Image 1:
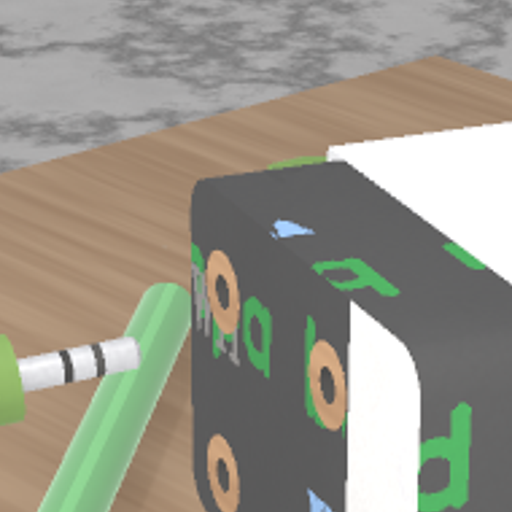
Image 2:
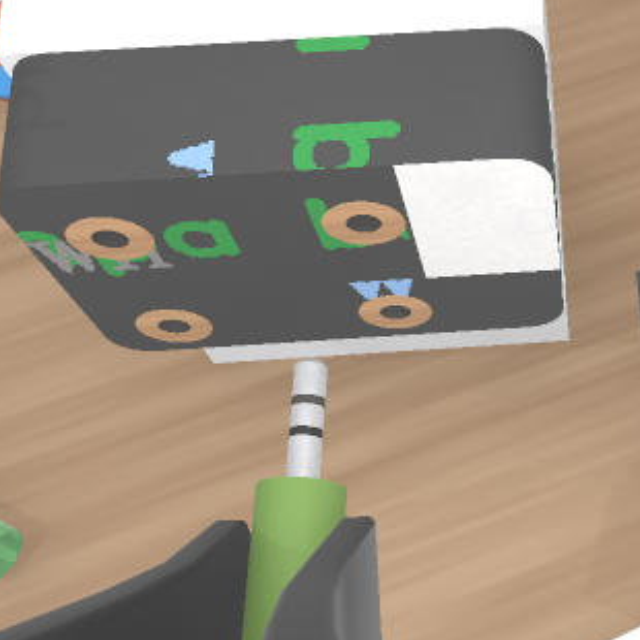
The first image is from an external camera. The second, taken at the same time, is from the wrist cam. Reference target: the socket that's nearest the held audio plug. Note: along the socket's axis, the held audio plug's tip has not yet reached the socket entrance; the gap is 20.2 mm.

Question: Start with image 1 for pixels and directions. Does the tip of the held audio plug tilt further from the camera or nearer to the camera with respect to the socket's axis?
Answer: nearer
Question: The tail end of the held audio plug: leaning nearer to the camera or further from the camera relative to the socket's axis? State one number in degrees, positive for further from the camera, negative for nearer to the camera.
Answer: 6
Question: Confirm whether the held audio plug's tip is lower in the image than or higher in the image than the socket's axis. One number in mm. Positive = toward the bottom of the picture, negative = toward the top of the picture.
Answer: -6.8
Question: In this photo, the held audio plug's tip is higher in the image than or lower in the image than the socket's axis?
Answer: higher
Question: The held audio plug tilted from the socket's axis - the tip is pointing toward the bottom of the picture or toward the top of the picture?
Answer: up
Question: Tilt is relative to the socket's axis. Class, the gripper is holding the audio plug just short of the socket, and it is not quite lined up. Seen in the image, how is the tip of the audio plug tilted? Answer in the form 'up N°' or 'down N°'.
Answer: up 3°
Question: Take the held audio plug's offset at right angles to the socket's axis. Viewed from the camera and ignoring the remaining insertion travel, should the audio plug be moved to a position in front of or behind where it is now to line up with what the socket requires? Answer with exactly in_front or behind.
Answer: in_front
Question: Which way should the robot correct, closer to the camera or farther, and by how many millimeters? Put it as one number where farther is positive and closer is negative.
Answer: -2.0 mm
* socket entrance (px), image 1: (327, 385)
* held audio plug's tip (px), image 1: (138, 351)
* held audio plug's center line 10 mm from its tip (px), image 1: (48, 370)
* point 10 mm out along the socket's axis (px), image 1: (243, 399)
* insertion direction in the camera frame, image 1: [0.92, -0.19, 0.35]
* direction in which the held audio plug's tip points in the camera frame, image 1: [0.94, -0.23, 0.25]
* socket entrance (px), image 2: (363, 223)
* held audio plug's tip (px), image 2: (311, 362)
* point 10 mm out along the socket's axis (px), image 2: (363, 298)
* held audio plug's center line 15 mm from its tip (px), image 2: (301, 496)
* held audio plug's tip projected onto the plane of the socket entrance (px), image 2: (314, 201)
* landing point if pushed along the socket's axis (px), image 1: (311, 324)
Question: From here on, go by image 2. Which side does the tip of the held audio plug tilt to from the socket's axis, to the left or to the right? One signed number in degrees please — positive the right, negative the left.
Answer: 3
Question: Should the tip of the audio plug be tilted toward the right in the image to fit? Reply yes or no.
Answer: no
